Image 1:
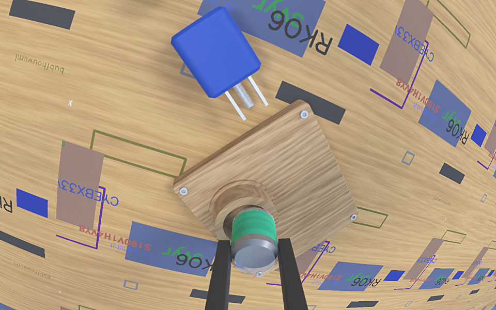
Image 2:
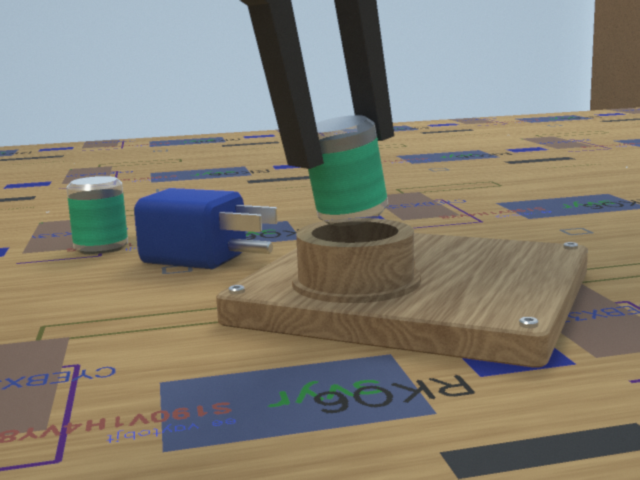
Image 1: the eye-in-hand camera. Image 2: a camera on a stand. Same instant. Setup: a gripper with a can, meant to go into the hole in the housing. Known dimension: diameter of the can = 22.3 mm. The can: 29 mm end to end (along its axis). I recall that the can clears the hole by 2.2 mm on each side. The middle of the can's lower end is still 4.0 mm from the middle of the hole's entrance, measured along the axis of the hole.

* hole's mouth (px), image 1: (247,224)
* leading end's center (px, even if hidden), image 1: (253,222)
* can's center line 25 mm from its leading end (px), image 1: (254,254)
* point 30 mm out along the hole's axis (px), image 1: (258,262)
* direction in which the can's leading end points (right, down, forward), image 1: [0.00, -0.38, 0.92]
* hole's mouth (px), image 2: (354,231)
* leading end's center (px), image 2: (353,214)
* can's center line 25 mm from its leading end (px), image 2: (339,137)
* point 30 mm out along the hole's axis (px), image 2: (352,133)
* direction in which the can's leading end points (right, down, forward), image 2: [0.19, 0.92, 0.34]
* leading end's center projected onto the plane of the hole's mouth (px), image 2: (354,227)
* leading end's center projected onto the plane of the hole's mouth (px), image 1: (252,218)
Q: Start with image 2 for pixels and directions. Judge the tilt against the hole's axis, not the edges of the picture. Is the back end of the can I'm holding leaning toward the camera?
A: Yes.
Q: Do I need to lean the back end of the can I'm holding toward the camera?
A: No.
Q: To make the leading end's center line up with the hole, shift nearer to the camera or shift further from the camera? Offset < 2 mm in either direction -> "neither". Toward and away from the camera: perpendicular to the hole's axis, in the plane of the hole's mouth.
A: nearer
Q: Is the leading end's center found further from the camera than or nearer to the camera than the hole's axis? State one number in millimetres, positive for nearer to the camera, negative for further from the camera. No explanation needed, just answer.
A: -5.0
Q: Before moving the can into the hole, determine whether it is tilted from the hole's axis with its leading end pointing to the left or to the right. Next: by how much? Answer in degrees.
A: right, 9°
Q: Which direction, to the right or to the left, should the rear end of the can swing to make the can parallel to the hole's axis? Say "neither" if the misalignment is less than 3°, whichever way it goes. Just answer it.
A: right
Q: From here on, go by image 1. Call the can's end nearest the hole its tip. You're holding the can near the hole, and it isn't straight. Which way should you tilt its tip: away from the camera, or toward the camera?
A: toward
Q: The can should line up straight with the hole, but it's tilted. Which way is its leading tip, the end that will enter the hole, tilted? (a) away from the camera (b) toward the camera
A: a
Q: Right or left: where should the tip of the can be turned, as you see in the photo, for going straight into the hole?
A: left
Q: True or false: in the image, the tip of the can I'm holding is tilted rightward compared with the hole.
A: True
